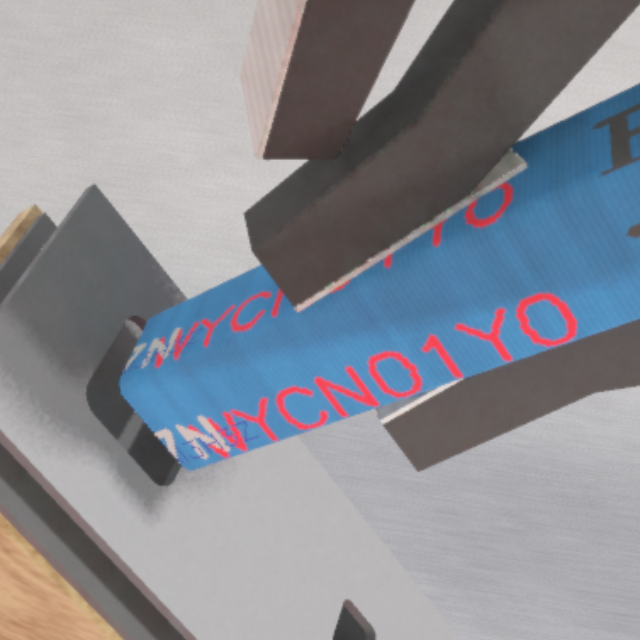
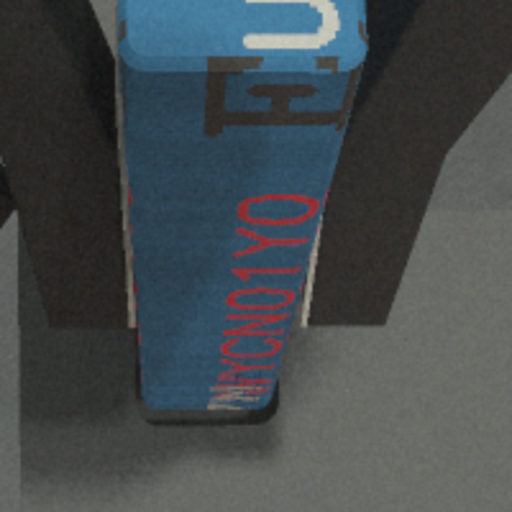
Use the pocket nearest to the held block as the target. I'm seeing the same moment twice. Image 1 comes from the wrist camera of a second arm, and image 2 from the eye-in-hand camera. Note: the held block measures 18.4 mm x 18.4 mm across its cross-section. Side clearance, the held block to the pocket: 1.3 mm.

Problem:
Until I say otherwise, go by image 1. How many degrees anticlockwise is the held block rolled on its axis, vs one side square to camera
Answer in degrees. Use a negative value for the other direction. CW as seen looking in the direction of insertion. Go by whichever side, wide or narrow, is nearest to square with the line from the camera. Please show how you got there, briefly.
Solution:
Across its tip, its midline runs from (134, 352) to (200, 433)
Square to the camera, that would run from (146, 341) to (190, 446)
So it's rolled about 29° anticlockwise
So: 29
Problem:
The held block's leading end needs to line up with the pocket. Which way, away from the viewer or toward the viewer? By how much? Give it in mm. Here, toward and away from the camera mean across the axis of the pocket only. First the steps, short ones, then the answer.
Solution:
Image 1: tip at (168, 393), pocket at (150, 399)
Image 2: tip at (206, 350), pocket at (206, 355)
Let g be the gap along the axis, d the offset away from image 1's camera, and s the offset downward in image 1
s ≈ 0.0 mm
In image 1 it looks 2.8 mm out along the axis: 0.76 g + 0.66 d = 2.8
In image 2 it looks 0.7 mm out along the axis: 0.28 g + 0.88 d - 0.39 s = 0.7
Solving: g = 4.1 mm, d = -0.5 mm
So: 0.5 mm away
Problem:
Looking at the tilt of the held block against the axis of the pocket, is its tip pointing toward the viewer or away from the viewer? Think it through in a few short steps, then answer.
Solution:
If it were straight, the held block would be seen about 50° from end-on
It's seen about 56° from end-on
Its tail end leans 56 - 50 = 6° away from the viewer, so its tip points toward the viewer
So: Toward
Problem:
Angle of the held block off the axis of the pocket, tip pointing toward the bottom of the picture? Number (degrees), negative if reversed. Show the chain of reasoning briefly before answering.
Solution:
Tip at (168, 393)
50 mm back along its center line: (498, 258)
If it were straight, that would be at (491, 286)
The difference has a component of 24.3 px toward the top of the picture
At about 8.69 px/mm, that's 24.3 / 8.69 = 2.8 mm
Its tail end leans asin(2.8 / 50) = 3° that way, so its tip points toward the bottom of the picture
So: 3
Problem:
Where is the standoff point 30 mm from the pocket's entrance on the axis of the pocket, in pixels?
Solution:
(315, 344)
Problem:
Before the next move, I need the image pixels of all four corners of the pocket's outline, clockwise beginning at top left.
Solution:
(134, 306), (212, 401), (166, 496), (78, 397)
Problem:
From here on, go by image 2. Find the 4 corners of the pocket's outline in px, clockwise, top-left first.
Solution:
(133, 287), (275, 285), (279, 424), (136, 427)
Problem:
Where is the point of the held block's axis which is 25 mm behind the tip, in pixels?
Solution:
(213, 267)
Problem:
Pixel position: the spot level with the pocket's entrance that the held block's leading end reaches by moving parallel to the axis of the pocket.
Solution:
(205, 358)
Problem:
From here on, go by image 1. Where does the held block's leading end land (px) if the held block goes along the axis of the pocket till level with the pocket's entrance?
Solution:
(148, 400)
